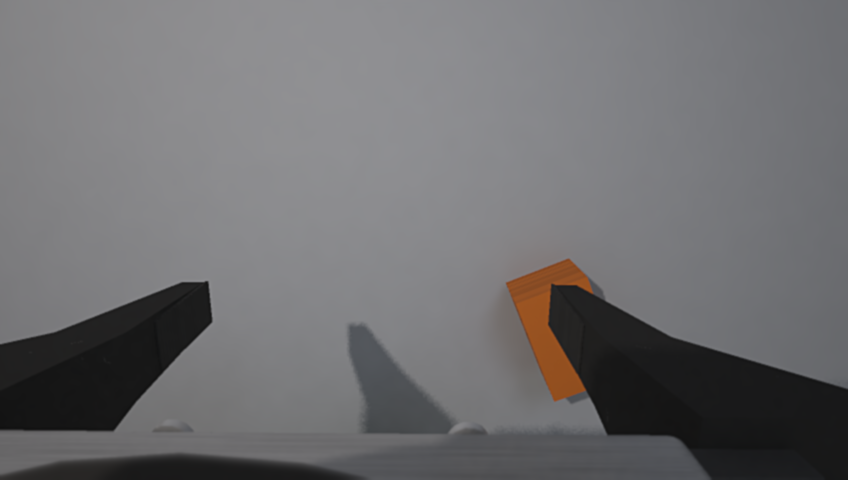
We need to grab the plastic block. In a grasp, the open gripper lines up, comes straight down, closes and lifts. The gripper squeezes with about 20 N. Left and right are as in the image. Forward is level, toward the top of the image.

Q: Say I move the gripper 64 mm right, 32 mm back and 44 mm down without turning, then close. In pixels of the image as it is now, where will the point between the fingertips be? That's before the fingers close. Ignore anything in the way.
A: (562, 340)

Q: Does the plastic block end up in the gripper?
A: No

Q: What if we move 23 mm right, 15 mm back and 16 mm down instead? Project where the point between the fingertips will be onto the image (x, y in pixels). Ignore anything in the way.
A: (459, 330)

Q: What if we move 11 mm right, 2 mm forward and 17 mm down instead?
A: (421, 276)

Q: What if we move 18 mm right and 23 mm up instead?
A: (450, 340)

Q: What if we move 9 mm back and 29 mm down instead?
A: (388, 297)

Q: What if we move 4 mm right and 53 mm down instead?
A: (404, 250)

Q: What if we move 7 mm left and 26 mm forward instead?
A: (351, 207)
